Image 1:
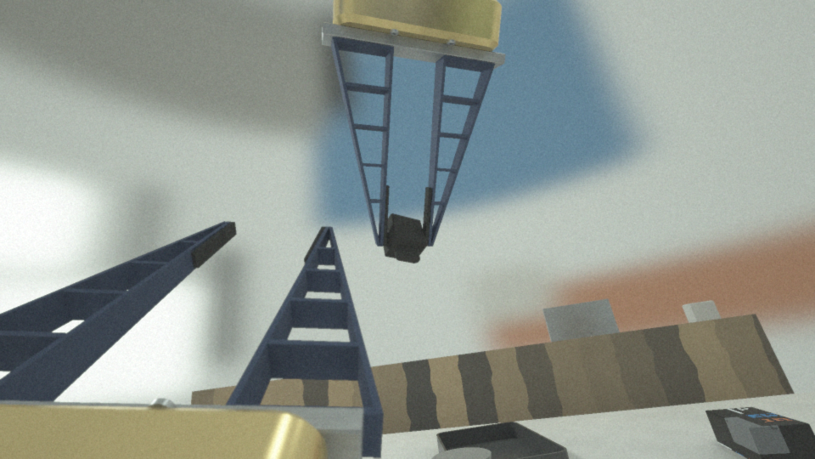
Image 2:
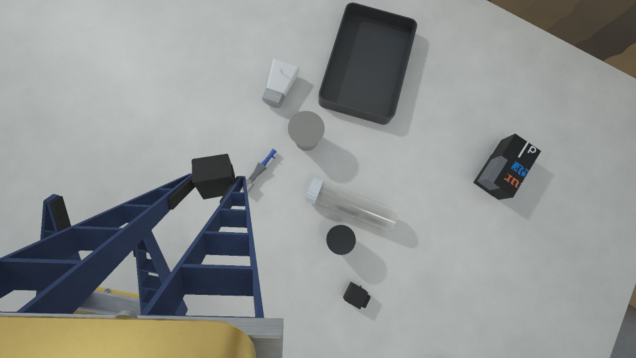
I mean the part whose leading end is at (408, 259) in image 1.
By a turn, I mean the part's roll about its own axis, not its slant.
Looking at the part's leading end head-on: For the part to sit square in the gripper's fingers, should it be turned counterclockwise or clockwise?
counterclockwise

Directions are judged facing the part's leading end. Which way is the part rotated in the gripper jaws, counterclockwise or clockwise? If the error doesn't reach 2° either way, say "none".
clockwise

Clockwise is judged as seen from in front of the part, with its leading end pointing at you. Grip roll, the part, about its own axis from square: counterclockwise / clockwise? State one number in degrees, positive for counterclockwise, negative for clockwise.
-16

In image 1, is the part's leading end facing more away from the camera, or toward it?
toward

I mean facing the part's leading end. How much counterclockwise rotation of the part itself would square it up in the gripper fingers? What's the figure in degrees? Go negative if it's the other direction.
16
